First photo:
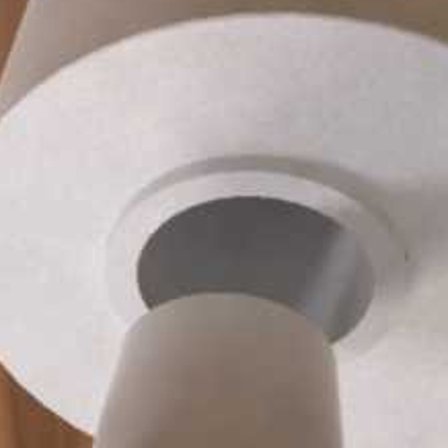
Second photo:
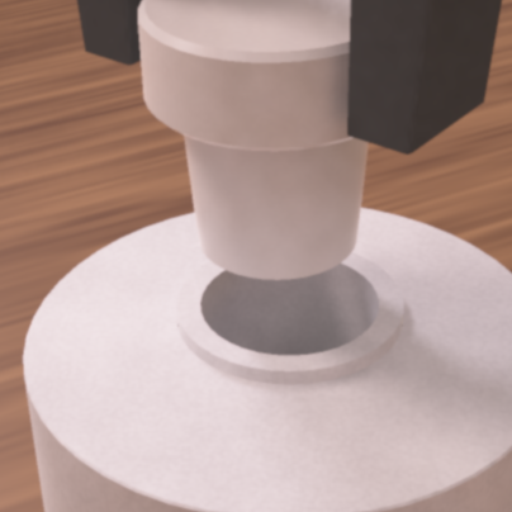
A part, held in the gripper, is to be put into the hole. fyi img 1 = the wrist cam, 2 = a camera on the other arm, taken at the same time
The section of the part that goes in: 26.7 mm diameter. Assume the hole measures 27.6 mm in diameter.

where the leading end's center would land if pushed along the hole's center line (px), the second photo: (278, 295)
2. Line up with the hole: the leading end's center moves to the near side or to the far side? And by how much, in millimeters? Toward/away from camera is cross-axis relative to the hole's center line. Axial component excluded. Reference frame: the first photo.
near side, 0.8 mm
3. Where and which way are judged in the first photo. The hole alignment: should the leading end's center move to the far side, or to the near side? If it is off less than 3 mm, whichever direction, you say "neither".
neither
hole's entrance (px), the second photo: (289, 301)
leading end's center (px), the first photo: (227, 368)
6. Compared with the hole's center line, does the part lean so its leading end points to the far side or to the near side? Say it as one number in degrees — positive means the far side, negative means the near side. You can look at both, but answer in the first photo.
0
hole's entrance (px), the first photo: (255, 282)
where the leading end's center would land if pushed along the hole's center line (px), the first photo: (235, 285)
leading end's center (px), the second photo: (277, 236)
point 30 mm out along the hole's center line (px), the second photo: (288, 128)
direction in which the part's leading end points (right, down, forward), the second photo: [0.05, 0.83, 0.55]
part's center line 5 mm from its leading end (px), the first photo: (223, 410)
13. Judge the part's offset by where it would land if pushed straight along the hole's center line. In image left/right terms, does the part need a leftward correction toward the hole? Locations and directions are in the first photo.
No
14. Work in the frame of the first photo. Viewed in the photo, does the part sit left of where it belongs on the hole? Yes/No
Yes
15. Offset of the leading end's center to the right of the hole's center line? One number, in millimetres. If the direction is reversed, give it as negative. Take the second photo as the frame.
-1.7
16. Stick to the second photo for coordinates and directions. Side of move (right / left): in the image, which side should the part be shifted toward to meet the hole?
Right
